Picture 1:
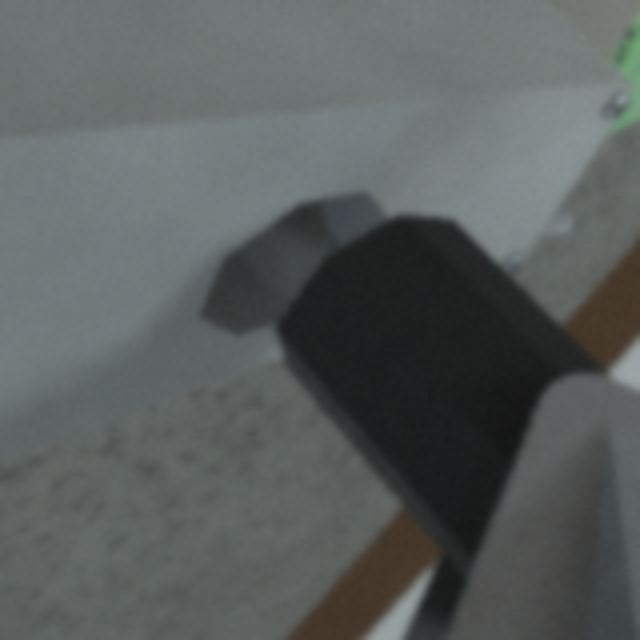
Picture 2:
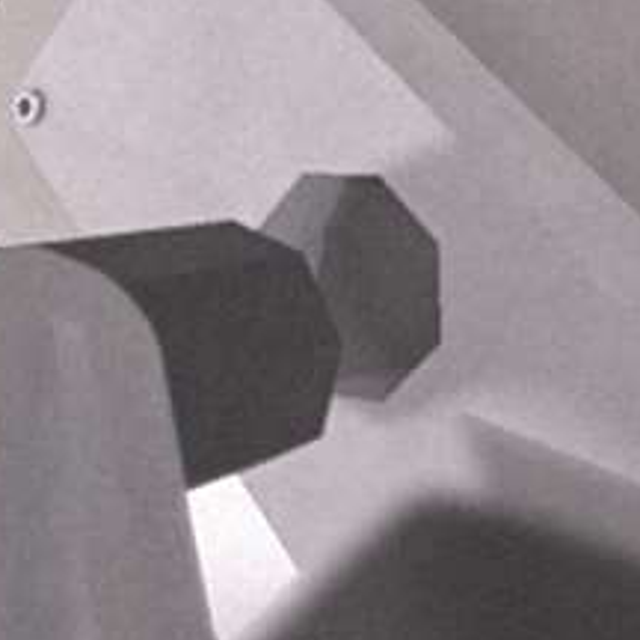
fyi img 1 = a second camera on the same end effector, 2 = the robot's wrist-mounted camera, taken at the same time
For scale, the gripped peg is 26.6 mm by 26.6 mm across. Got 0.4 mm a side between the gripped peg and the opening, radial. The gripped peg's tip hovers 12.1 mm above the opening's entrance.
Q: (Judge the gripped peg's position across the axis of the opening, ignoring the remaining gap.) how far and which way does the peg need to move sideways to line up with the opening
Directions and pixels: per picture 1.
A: 5 mm left

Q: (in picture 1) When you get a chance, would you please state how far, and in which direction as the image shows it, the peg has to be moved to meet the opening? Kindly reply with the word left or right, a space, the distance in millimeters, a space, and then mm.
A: left 5 mm

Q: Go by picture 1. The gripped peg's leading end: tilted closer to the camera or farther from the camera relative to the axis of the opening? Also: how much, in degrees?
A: 3 deg farther

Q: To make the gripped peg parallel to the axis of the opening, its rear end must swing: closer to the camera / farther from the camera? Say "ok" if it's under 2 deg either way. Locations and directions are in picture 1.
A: farther

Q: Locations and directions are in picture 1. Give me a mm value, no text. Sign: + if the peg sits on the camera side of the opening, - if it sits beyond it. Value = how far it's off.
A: 6

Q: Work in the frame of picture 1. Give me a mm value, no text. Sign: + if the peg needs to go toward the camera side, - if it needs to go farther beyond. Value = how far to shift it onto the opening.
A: -6
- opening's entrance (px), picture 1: [300, 264]
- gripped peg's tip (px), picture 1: [368, 287]
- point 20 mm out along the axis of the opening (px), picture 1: [383, 365]
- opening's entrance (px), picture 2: [340, 283]
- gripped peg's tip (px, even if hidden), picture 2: [249, 340]
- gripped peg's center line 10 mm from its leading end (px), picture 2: [192, 353]
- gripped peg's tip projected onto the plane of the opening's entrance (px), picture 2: [306, 329]
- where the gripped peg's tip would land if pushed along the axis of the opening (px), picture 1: [316, 225]
